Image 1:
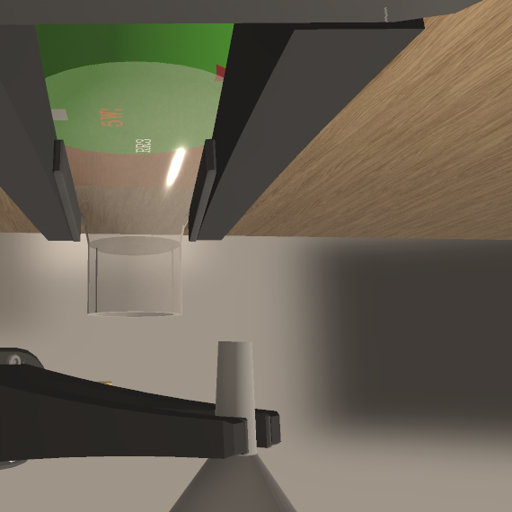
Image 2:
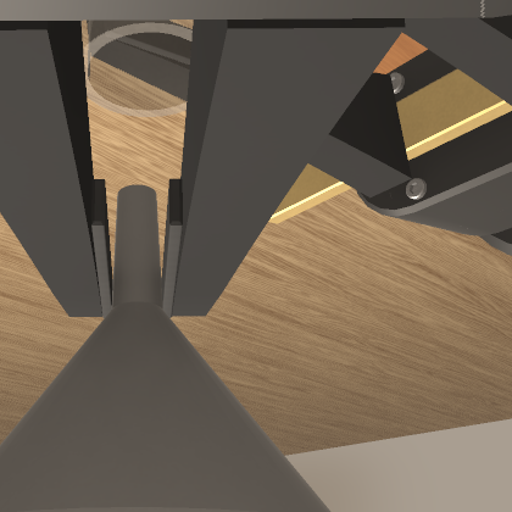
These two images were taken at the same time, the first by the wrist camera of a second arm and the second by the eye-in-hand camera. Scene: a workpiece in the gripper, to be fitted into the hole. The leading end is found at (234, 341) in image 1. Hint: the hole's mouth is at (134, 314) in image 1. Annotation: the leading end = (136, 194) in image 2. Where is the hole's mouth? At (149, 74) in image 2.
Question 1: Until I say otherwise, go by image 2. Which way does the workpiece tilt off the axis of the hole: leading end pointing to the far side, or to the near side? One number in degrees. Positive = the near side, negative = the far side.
-2

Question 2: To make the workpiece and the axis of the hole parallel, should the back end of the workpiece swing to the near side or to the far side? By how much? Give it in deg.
far side, 2°

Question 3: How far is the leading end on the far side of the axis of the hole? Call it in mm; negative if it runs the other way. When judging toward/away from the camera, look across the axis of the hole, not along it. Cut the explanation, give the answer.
25

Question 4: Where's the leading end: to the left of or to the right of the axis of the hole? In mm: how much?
left, 2 mm

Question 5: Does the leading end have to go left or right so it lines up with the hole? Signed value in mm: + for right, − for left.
2
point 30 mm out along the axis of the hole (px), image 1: (134, 447)
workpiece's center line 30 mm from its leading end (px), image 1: (235, 491)
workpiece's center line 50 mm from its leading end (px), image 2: (137, 477)
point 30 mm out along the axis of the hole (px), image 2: (150, 258)
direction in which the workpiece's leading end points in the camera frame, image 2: [0.00, -0.94, 0.33]
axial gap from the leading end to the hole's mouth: 7 mm
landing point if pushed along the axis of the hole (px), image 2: (136, 162)
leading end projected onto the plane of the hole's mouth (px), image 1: (234, 310)

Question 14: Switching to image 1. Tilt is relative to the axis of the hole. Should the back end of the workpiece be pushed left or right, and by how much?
Right, 2°

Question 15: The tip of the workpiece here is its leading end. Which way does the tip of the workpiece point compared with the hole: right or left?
Right
